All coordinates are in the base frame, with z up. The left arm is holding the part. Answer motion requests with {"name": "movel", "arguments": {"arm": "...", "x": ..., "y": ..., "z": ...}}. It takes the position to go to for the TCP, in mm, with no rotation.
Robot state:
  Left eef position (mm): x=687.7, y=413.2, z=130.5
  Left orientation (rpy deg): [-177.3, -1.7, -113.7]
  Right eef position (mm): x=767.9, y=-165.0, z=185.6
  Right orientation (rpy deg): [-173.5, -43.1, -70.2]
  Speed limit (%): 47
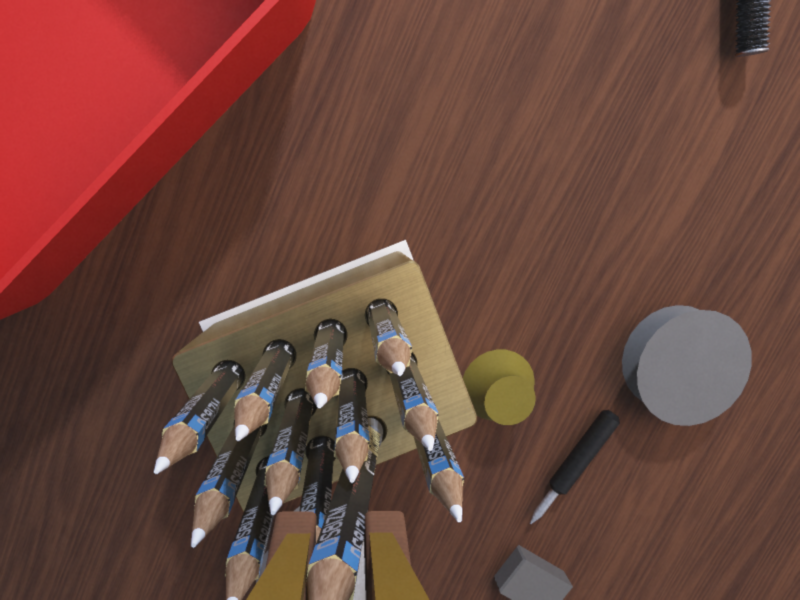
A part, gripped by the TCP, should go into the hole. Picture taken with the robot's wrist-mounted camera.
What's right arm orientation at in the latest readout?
[-173.5, -43.1, -70.2]
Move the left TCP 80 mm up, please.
{"name": "movel", "arguments": {"arm": "left", "x": 687.7, "y": 413.2, "z": 210.5}}
